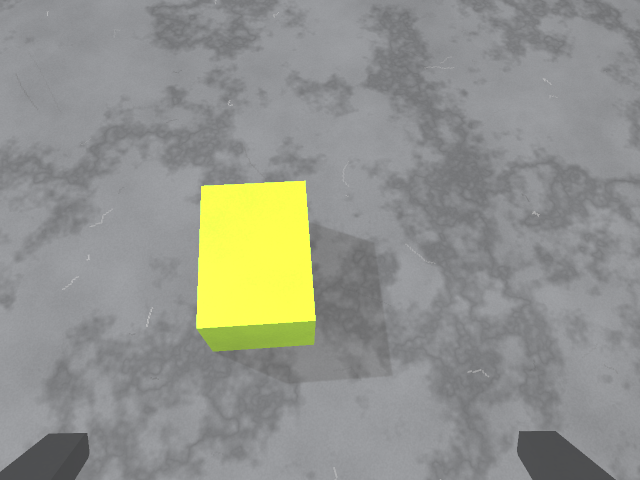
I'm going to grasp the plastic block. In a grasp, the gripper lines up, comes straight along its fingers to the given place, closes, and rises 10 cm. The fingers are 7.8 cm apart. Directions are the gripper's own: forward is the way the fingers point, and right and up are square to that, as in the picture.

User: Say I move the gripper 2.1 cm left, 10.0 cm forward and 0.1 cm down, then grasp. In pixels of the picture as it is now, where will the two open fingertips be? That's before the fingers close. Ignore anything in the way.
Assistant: [146, 275] and [352, 276]

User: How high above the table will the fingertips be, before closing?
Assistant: 2.8 cm

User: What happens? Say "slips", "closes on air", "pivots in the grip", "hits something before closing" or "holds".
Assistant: holds

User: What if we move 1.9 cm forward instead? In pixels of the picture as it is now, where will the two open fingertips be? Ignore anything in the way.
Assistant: [126, 386] and [482, 386]

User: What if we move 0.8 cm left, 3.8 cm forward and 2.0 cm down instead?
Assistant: [129, 414] and [422, 413]

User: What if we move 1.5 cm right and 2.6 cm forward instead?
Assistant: [202, 371] and [535, 370]

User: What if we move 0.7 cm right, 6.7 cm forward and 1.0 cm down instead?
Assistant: [204, 333] and [448, 333]

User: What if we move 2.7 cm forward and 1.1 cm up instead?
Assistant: [135, 323] and [474, 323]

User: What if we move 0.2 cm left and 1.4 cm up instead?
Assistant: [66, 372] and [513, 371]
